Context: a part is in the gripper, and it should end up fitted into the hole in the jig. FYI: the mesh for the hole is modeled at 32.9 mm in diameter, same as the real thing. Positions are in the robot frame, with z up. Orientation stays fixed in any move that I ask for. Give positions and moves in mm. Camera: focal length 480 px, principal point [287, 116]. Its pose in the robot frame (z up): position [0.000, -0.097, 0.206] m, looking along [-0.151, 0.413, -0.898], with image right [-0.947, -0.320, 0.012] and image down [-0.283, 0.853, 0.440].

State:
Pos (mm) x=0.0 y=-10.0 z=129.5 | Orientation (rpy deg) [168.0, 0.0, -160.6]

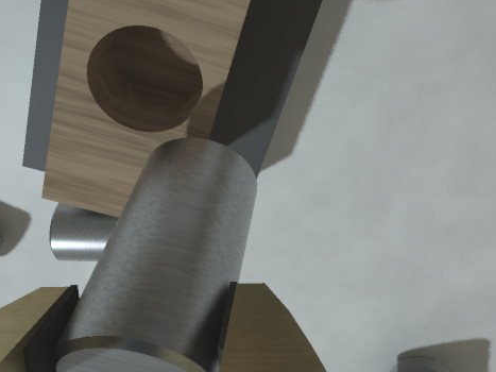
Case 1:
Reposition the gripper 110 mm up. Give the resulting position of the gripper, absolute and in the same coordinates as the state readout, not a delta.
x=0.0 y=-10.0 z=239.5
